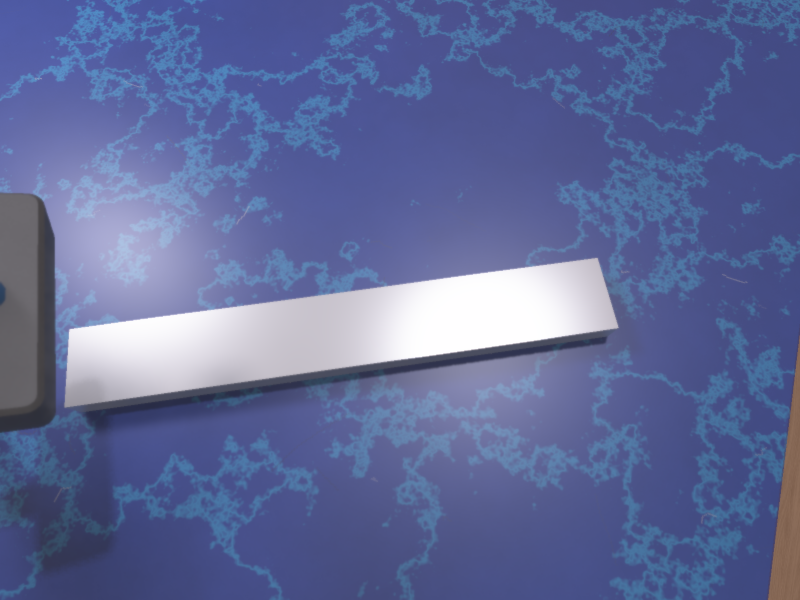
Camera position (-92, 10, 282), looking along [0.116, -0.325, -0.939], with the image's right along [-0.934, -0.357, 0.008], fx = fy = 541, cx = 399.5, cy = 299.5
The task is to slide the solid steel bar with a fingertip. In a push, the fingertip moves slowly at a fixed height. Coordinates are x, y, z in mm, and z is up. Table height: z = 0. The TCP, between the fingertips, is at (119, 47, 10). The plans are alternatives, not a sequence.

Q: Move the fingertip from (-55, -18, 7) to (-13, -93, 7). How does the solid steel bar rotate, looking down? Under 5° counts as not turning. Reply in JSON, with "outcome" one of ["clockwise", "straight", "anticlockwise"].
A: {"outcome": "clockwise"}

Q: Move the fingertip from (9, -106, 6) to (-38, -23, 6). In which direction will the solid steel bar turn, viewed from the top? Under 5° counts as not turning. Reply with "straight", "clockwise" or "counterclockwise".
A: counterclockwise

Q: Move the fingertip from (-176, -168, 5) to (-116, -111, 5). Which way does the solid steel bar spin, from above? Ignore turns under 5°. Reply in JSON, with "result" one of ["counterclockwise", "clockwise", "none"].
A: {"result": "none"}

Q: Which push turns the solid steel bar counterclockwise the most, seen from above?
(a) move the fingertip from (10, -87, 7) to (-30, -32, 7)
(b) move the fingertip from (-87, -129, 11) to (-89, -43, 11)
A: (a)
